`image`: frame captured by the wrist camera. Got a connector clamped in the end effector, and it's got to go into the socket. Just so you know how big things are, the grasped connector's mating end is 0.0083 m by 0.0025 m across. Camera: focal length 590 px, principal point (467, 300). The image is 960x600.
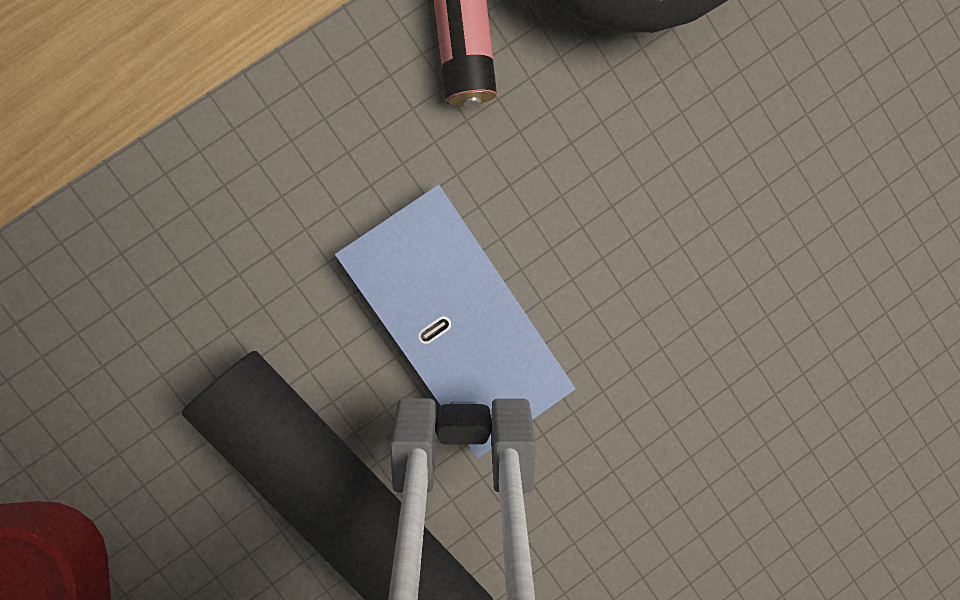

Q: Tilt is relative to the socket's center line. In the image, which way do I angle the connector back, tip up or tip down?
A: Tip down
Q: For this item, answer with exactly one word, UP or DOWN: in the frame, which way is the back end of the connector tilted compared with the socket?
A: DOWN
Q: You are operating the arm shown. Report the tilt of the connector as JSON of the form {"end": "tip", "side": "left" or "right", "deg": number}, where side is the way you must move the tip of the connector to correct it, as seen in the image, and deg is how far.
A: {"end": "tip", "side": "left", "deg": 6.2}
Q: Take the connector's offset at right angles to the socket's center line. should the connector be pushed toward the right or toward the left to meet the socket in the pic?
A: toward the left
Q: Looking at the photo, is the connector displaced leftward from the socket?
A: No
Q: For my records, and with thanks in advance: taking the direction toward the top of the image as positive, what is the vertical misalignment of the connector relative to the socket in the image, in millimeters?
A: -20.6 mm
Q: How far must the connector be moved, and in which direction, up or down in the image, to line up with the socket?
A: 20.6 mm up
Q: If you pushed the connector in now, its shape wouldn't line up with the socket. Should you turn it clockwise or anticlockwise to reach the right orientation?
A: Turn it anticlockwise.
